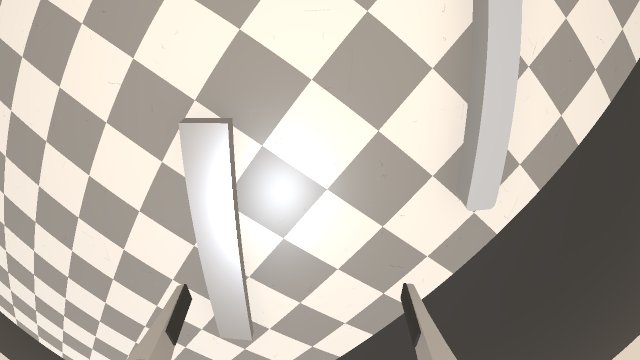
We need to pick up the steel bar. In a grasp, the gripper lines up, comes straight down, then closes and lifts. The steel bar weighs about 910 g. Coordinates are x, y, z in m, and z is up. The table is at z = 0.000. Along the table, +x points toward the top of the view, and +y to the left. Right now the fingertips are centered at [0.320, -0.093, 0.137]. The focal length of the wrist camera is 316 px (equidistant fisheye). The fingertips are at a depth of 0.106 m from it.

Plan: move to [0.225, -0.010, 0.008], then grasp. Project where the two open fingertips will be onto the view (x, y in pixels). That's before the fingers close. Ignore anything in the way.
[174, 254] and [256, 256]

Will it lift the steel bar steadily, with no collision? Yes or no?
Yes
